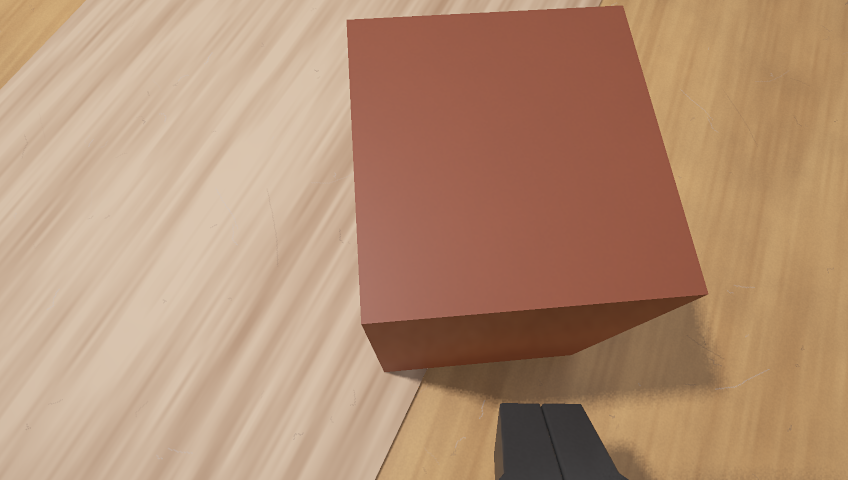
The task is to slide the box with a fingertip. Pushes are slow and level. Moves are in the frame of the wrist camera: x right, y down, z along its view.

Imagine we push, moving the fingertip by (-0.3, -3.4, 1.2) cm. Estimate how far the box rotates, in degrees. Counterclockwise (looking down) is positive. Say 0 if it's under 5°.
0

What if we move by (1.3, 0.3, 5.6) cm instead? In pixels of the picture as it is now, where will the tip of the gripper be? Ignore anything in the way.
(538, 378)

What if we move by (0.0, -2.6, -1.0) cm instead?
(547, 330)

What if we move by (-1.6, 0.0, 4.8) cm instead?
(456, 376)
